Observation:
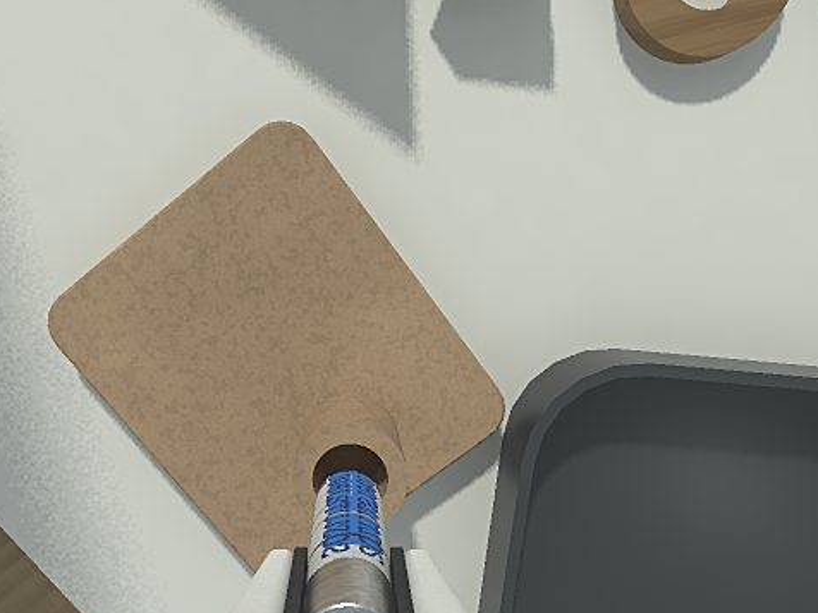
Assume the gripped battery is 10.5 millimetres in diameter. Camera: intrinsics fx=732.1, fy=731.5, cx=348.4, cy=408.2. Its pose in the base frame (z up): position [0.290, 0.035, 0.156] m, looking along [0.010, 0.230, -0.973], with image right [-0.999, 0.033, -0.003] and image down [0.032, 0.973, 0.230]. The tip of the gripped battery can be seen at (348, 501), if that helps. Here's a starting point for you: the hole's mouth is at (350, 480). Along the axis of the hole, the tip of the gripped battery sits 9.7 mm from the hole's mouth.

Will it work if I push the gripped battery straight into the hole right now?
Yes. It's lined up and straight, so guide it straight in.
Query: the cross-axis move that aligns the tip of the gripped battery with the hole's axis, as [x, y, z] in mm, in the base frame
[-0.2, -0.2, 0.0]
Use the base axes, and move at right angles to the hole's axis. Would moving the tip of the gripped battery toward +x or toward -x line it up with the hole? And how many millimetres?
0 mm
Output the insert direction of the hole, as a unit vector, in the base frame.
[0.00, 0.00, -1.00]
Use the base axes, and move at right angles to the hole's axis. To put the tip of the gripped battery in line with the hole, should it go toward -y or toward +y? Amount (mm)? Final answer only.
0 mm
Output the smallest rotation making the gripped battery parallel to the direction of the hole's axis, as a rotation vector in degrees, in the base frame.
[0, 0, 0]
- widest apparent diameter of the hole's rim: 76 px
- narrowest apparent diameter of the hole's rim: 72 px
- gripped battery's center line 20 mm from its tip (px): (348, 553)
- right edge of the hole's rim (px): (388, 480)
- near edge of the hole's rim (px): (350, 443)
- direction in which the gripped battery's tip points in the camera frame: [0.00, -0.23, 0.97]
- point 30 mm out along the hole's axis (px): (350, 552)
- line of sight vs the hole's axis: 19 degrees
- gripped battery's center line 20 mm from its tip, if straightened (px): (348, 553)
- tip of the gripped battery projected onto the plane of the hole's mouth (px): (348, 481)
